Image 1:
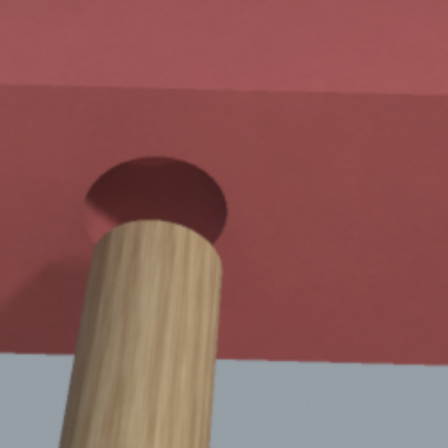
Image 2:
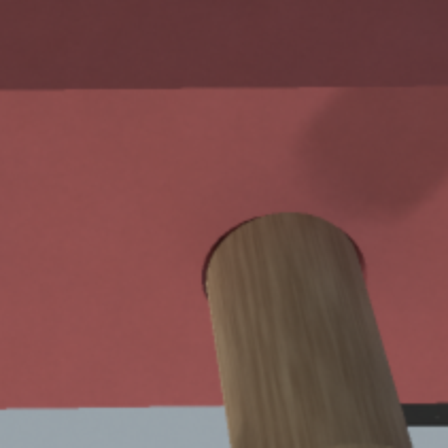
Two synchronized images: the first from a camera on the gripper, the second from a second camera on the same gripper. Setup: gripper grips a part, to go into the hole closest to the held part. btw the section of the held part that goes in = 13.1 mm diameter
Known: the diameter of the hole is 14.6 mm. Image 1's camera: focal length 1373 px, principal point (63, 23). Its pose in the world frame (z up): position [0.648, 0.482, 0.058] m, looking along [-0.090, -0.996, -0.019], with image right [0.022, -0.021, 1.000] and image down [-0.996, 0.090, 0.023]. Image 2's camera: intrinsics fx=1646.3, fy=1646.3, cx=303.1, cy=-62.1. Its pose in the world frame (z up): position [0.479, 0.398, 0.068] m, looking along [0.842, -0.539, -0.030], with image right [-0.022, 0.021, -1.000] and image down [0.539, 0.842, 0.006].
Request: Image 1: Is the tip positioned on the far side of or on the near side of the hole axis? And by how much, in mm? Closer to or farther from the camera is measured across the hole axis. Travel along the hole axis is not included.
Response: Far side, 4 mm
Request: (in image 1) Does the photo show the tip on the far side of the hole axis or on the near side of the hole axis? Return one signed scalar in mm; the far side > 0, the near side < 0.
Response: 4
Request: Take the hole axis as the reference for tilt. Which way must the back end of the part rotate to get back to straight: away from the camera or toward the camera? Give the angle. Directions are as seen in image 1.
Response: Toward the camera, 5°
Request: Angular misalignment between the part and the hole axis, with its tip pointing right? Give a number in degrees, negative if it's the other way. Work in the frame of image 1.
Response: 7
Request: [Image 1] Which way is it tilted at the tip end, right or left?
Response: right
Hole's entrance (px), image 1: (154, 213)
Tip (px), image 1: (156, 266)
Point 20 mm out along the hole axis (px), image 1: (160, 361)
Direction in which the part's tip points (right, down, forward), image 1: [0.14, -0.60, 0.78]
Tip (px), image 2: (283, 276)
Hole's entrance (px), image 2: (284, 277)
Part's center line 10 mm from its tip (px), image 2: (299, 352)
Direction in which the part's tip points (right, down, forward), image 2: [-0.14, -0.42, 0.90]
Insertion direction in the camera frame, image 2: [-0.03, -0.50, 0.87]
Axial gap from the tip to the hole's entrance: 4 mm
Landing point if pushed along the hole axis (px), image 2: (282, 246)
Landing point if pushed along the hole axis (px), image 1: (155, 240)
